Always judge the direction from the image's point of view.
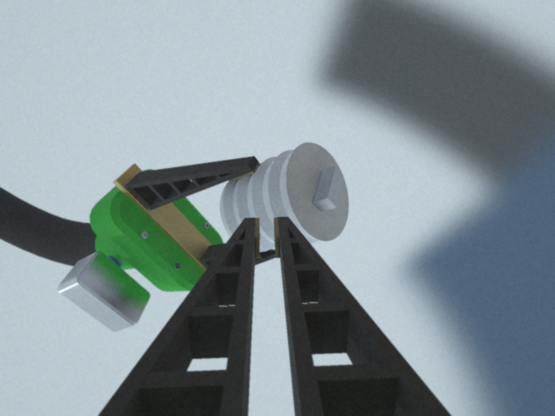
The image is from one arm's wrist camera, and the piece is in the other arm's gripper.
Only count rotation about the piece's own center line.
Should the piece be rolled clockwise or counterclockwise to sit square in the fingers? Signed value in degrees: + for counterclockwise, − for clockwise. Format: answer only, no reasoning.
-11
